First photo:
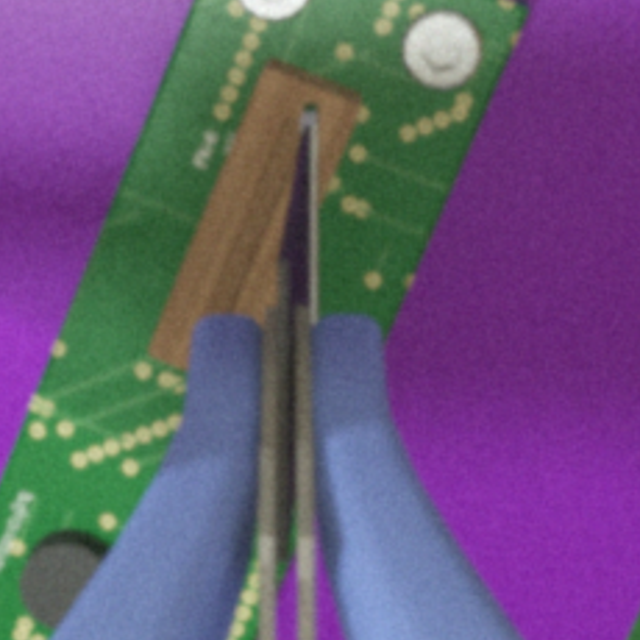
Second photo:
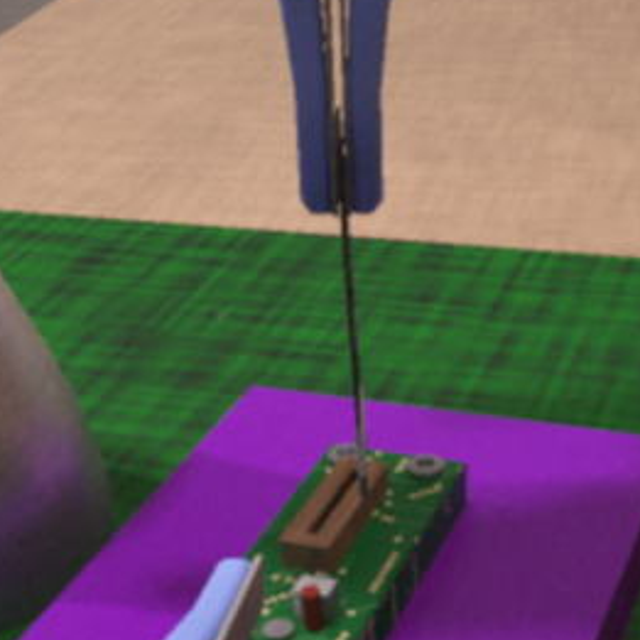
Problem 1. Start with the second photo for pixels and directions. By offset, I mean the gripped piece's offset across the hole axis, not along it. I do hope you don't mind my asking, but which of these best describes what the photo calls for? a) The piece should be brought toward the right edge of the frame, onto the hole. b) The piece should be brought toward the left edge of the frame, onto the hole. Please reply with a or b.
b
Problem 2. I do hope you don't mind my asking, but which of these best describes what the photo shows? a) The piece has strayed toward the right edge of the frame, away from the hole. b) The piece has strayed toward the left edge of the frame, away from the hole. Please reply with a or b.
a
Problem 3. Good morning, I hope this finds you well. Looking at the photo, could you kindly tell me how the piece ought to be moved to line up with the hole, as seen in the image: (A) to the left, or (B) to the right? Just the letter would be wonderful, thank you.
A
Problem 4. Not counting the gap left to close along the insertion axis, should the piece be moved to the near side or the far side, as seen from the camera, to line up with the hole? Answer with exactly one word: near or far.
near
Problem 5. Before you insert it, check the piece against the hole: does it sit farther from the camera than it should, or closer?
Farther
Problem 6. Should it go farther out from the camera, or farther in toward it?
Farther in toward the camera, 1.9 mm.
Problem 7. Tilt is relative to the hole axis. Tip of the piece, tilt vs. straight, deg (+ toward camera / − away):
2°
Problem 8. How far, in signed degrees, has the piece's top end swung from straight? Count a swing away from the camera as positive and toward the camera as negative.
+2°
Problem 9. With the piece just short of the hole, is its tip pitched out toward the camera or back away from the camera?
Out toward the camera
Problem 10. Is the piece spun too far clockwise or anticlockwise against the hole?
anticlockwise
